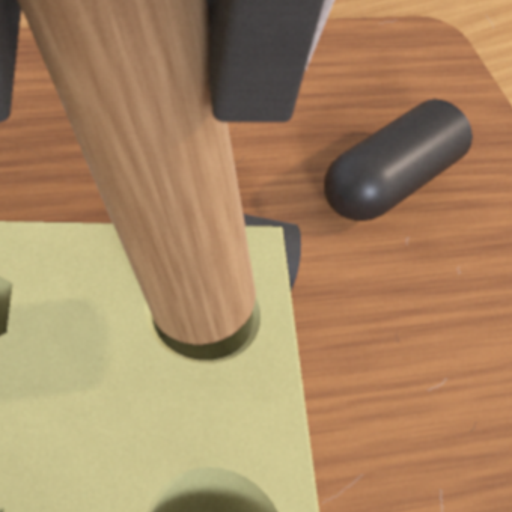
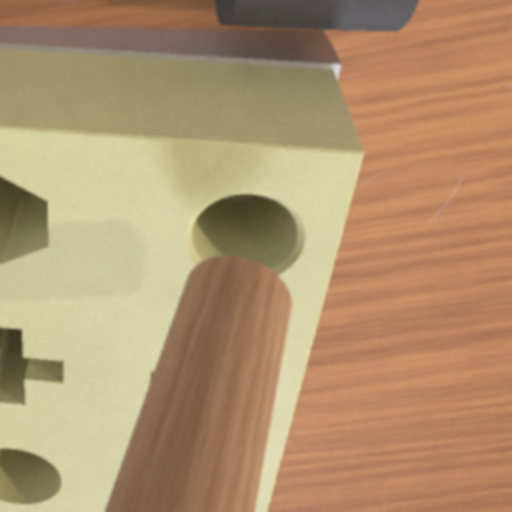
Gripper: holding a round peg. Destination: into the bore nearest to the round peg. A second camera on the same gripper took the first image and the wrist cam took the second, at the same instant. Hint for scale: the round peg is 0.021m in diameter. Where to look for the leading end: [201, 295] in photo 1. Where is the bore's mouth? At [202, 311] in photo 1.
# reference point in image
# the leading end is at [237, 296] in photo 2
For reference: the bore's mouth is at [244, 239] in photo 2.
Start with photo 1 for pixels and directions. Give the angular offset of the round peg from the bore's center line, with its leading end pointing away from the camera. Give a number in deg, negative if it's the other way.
5
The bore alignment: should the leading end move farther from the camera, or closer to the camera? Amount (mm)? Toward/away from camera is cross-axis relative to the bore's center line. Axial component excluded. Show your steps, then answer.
Photo 1: leading end at [201, 295], bore at [202, 311]
Photo 2: leading end at [237, 296], bore at [244, 239]
Let g be the gap along the axis, d the offset away from photo 1's camera, and s the offset to the right in photo 1
s ≈ -0.9 mm
In photo 1 it looks 3.0 mm out along the axis: 0.52 g + 0.85 d = 3.0
In photo 2 it looks 10.9 mm out along the axis: 0.65 g - 0.69 d + 0.31 s = 10.9
Solving: g = 12.7 mm, d = -4.2 mm
Final answer: Farther, 4.2 mm
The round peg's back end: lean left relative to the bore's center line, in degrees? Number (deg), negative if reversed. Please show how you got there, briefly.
Leading end at [201, 295]
50 mm back along its center line: [149, 119]
If it were straight, that would be at [237, 106]
The difference has a component of 83.5 px left
At about 7.14 px/mm, that's 83.5 / 7.14 = 11.7 mm
Its back end leans asin(11.7 / 50) = 14° that way, so its leading end points right
Final answer: 14
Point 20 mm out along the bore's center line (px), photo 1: [213, 258]
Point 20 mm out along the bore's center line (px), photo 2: [252, 310]
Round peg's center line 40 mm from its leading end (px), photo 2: [189, 476]
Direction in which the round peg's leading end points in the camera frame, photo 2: [0.33, -0.54, 0.77]
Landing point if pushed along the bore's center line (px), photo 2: [233, 253]
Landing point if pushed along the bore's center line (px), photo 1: [195, 327]
